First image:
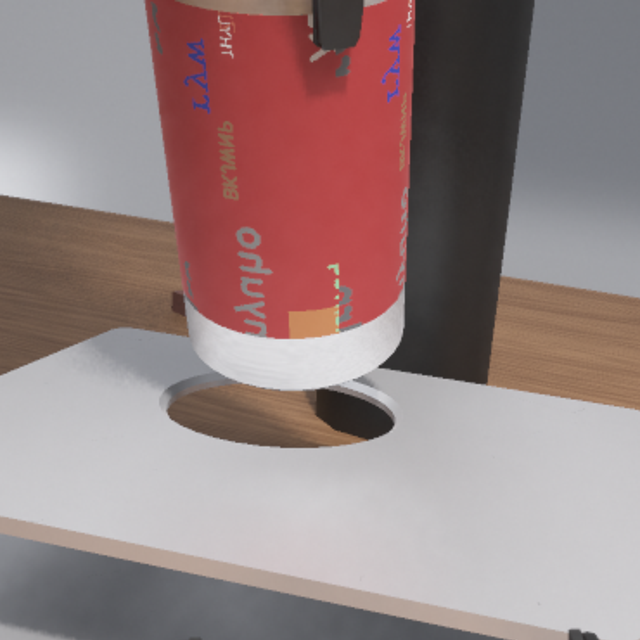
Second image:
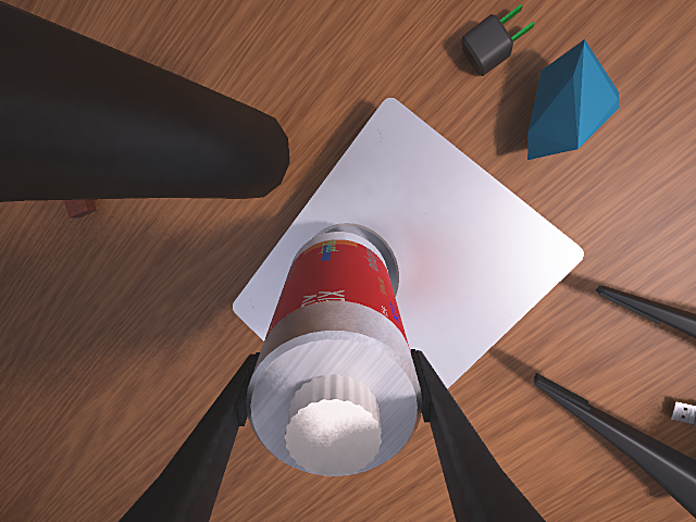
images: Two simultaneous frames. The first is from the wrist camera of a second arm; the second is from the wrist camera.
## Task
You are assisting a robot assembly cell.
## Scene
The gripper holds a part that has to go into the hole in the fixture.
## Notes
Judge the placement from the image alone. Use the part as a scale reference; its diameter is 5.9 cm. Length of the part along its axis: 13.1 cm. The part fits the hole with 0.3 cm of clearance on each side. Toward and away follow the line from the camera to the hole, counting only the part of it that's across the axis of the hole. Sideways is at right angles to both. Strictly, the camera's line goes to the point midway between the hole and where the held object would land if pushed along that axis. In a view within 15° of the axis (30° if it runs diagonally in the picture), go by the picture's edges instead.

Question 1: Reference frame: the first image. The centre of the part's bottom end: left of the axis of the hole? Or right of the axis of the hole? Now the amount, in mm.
right, 2.7 mm
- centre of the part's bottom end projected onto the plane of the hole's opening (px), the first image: (292, 405)
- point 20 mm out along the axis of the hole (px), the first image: (287, 336)
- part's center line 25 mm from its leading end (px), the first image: (293, 251)
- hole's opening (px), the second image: (347, 275)
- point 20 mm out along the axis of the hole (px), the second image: (337, 280)
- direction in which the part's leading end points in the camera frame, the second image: [-0.01, -0.33, 0.94]
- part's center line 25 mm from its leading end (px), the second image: (338, 295)
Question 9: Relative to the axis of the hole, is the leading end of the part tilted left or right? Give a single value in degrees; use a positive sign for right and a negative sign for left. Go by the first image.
5
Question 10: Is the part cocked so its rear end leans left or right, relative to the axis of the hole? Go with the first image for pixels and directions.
left
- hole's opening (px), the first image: (283, 404)
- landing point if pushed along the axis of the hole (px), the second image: (349, 272)
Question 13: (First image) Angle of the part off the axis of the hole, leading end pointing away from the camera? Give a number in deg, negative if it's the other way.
21
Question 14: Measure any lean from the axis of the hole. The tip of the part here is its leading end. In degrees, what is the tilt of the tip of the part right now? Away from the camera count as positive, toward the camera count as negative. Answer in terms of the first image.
+21°
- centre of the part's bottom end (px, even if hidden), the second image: (338, 278)
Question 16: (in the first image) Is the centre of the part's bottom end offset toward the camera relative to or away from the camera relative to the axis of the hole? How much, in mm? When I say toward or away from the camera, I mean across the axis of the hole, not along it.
toward, 0.8 mm
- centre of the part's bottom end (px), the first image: (297, 329)
